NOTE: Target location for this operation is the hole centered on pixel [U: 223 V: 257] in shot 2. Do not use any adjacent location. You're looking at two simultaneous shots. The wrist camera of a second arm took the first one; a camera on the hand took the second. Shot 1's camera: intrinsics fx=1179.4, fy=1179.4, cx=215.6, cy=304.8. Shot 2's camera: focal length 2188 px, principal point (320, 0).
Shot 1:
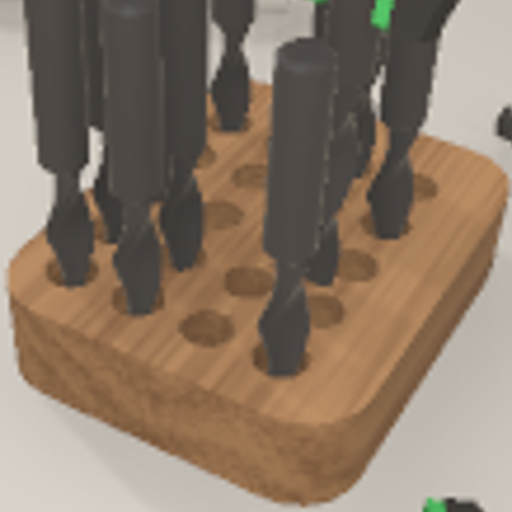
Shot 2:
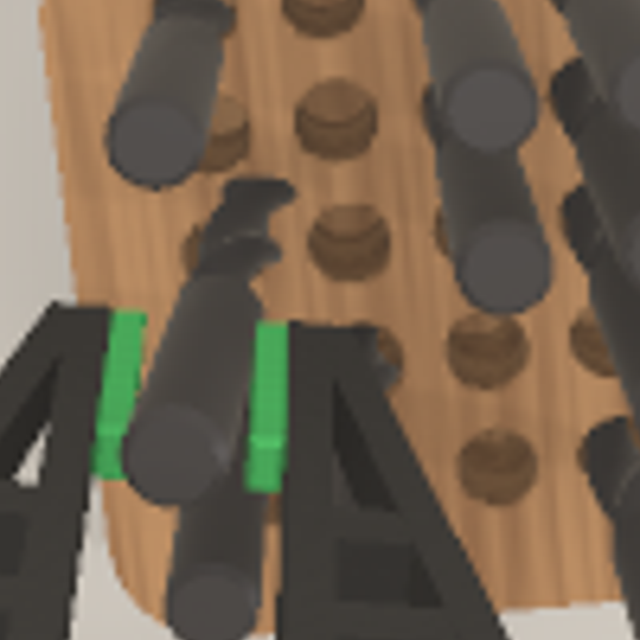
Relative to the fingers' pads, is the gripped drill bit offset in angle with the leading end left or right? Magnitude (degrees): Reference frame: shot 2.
right, 4.8°
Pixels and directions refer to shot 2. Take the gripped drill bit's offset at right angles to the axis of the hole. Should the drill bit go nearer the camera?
No
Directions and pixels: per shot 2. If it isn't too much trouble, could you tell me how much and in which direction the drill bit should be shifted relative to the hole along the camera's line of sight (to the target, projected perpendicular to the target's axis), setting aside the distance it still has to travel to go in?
6.9 mm away from the camera
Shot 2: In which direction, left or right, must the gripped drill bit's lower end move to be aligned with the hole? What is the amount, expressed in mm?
left, 2.6 mm
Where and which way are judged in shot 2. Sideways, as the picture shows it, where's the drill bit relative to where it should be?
Too far right
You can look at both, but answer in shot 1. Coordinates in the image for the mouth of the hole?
(353, 263)
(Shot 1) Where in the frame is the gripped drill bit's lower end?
(312, 274)
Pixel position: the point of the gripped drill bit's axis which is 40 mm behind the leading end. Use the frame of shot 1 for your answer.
(351, 45)
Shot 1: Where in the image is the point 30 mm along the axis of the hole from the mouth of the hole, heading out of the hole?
(376, 95)
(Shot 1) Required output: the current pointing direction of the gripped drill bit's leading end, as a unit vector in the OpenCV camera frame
[-0.07, 0.71, 0.70]
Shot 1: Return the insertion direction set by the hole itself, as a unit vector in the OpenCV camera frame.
[-0.02, 0.74, 0.67]
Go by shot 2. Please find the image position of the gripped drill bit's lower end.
(259, 192)
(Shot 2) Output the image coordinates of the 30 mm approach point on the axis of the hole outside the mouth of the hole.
(206, 370)
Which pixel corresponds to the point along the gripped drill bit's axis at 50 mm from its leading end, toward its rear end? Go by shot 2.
(198, 381)
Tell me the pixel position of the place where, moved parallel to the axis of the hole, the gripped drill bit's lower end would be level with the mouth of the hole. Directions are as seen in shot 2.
(259, 191)
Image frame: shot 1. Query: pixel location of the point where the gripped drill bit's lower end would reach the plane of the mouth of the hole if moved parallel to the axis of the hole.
(311, 276)
